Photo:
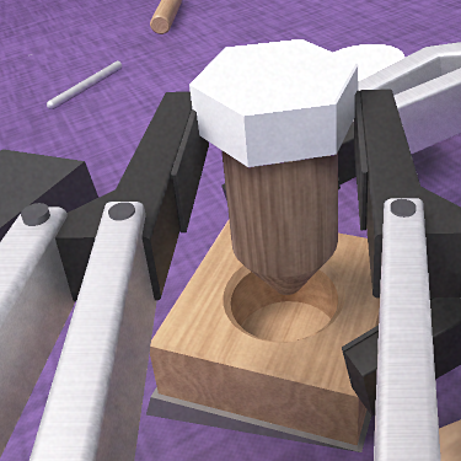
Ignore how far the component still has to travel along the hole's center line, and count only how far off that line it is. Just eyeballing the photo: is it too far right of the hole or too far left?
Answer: It's too far right.
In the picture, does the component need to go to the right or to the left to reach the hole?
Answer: It needs to go to the left.
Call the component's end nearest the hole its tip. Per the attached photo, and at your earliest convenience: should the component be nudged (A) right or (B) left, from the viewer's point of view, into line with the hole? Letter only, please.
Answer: B
